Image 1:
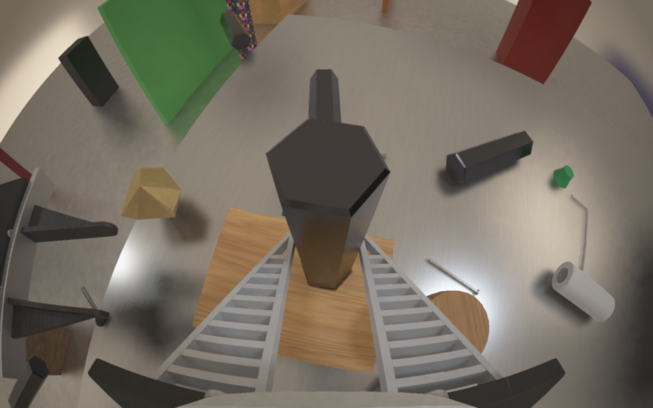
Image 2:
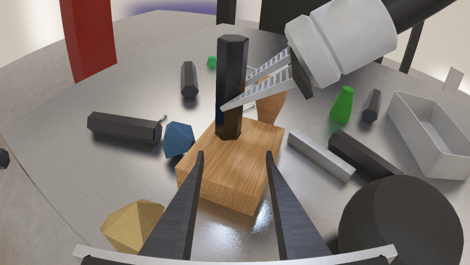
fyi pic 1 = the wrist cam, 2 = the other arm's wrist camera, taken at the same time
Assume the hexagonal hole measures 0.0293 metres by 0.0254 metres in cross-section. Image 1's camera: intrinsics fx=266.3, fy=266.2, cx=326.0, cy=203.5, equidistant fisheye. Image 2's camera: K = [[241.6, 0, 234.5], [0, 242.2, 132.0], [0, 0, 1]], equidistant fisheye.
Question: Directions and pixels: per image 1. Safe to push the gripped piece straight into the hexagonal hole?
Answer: Yes. It's lined up and straight, so push it straight in.
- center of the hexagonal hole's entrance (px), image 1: (326, 266)
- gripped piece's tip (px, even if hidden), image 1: (326, 266)
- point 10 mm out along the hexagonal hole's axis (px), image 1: (326, 262)
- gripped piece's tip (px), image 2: (228, 132)
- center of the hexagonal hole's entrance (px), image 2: (228, 132)
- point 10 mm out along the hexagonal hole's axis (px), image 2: (228, 125)
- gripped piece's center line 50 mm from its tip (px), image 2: (230, 91)
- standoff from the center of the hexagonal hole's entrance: 0 mm
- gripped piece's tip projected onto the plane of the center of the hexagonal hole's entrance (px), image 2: (228, 132)
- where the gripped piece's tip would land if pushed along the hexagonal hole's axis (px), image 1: (326, 266)
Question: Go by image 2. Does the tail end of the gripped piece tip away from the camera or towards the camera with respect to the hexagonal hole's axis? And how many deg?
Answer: 0 degrees
